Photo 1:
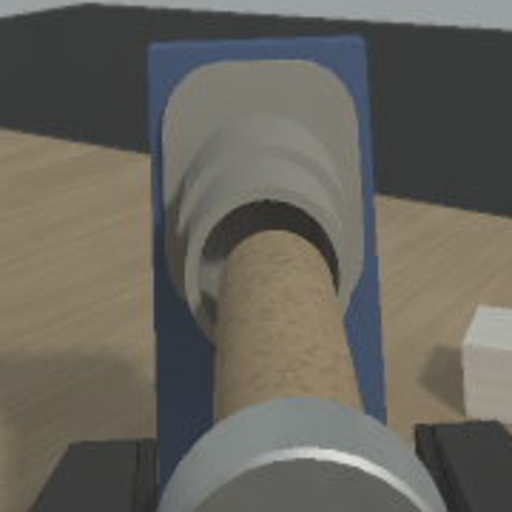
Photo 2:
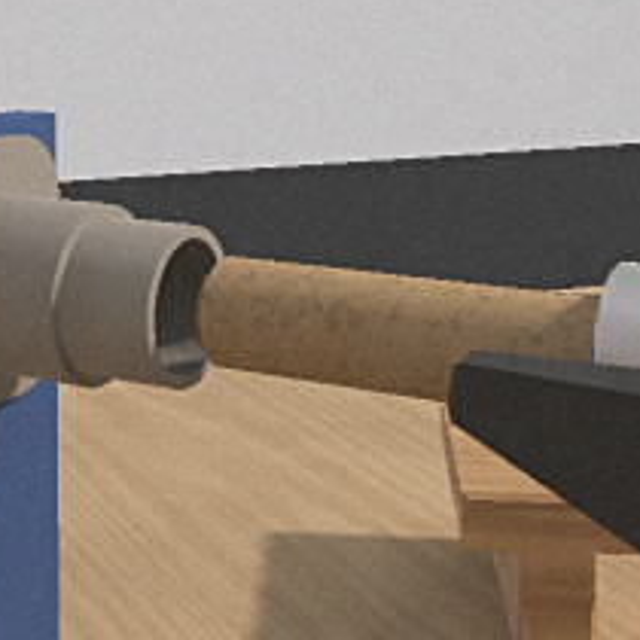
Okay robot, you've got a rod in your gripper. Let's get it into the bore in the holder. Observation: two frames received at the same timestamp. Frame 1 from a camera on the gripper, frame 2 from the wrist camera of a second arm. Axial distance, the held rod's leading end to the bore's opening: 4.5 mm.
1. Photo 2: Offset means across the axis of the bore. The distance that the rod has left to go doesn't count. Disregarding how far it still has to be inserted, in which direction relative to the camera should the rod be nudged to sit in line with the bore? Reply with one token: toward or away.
toward
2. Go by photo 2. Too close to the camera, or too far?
Too far.
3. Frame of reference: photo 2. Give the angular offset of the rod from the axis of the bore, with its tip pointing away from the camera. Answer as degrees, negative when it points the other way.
0
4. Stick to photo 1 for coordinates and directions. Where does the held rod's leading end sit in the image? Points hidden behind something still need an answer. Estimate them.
(275, 288)
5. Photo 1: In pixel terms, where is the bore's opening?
(268, 275)
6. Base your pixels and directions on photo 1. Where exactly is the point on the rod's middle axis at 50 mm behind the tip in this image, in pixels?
(294, 485)
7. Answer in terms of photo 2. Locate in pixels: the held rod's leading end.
(217, 310)
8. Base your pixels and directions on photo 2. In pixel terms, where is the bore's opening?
(189, 307)
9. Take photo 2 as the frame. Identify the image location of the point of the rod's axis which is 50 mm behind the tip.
(530, 352)
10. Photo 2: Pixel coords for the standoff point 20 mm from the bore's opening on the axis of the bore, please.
(304, 322)
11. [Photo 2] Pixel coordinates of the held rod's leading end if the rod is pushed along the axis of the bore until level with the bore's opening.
(192, 306)
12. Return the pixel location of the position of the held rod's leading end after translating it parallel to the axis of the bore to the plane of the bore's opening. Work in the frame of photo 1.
(274, 276)
